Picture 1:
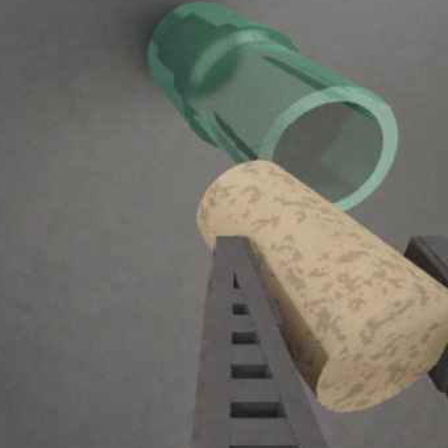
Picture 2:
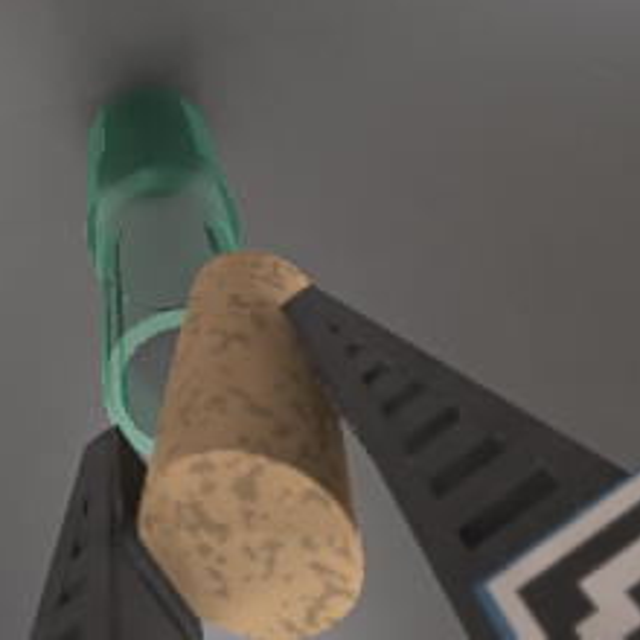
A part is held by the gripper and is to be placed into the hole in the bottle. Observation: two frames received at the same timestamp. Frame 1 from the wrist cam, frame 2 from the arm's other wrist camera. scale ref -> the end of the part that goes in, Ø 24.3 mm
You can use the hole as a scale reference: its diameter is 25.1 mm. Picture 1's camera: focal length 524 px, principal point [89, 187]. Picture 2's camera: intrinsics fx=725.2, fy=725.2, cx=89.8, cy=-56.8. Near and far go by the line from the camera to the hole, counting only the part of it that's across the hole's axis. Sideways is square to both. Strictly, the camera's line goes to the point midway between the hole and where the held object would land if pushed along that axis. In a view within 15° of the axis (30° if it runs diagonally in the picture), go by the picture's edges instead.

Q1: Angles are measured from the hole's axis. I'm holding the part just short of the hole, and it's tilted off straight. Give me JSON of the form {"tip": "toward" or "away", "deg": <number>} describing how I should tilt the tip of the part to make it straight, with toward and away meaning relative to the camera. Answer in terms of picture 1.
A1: {"tip": "away", "deg": 13}
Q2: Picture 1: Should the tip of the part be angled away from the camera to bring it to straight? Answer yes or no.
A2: yes
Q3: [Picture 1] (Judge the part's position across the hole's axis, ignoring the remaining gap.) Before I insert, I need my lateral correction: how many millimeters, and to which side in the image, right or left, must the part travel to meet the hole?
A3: 19.8 mm, right
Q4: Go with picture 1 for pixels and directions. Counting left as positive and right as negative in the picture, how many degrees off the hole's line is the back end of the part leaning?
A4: -4°
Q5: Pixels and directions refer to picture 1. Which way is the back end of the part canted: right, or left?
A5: It's canted right.
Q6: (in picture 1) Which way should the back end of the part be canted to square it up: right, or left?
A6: It should be canted left.
